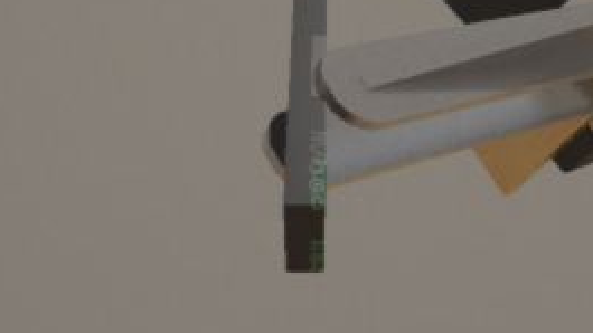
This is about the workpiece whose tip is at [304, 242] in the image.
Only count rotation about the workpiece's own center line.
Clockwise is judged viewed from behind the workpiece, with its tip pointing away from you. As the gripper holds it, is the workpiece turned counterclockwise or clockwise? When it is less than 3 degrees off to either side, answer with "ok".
clockwise
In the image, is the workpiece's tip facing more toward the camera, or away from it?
toward
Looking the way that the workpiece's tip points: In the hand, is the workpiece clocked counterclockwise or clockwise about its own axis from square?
clockwise
